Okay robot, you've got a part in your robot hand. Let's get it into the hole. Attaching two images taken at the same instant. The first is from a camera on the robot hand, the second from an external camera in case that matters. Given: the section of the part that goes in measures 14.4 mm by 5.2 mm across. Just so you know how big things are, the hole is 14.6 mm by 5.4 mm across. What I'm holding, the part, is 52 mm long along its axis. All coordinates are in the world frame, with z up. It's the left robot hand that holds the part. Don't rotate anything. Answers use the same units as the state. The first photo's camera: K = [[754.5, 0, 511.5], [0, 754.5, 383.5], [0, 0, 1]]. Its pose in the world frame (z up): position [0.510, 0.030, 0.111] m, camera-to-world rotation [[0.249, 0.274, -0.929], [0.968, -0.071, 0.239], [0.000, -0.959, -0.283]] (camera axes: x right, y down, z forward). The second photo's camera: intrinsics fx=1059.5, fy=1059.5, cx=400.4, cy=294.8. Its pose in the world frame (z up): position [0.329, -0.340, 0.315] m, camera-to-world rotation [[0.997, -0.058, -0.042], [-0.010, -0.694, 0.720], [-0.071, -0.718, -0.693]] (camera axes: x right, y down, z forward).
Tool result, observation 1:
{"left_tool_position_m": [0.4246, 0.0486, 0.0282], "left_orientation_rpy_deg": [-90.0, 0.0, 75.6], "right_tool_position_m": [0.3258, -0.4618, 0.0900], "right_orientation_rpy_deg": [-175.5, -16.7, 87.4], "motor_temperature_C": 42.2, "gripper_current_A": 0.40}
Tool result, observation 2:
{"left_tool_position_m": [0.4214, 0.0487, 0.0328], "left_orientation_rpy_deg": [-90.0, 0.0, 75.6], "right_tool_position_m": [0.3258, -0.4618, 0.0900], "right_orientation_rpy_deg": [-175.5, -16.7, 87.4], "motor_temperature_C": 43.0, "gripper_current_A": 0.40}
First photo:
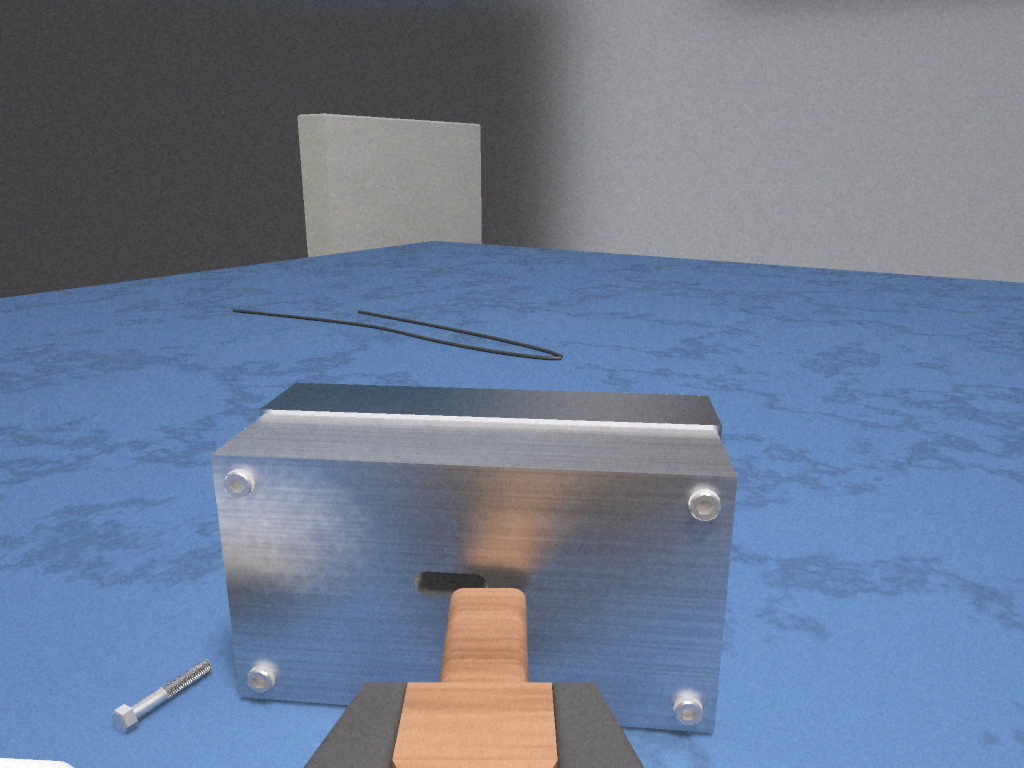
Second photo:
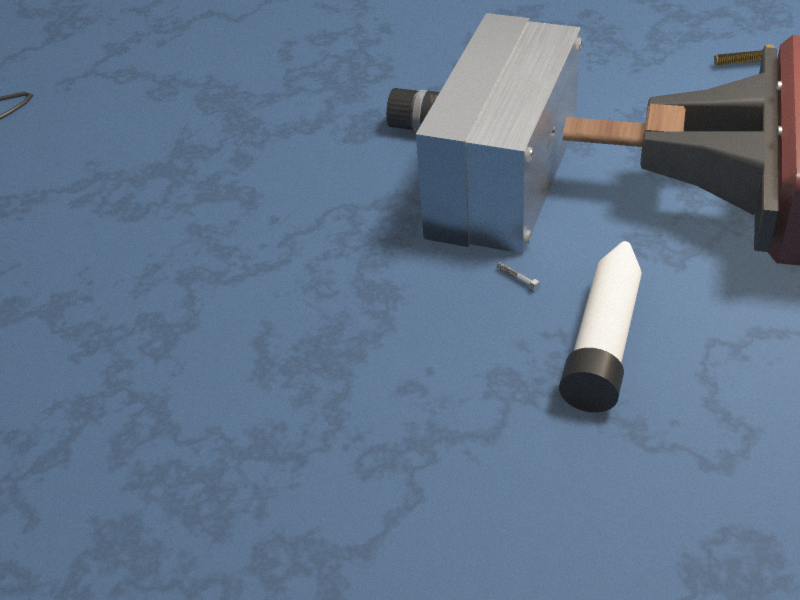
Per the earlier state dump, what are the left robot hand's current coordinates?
[0.4214, 0.0487, 0.0328]
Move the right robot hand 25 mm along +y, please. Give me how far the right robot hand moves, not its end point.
[0.0000, 0.0250, 0.0000]
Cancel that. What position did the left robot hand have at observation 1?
[0.4246, 0.0486, 0.0282]
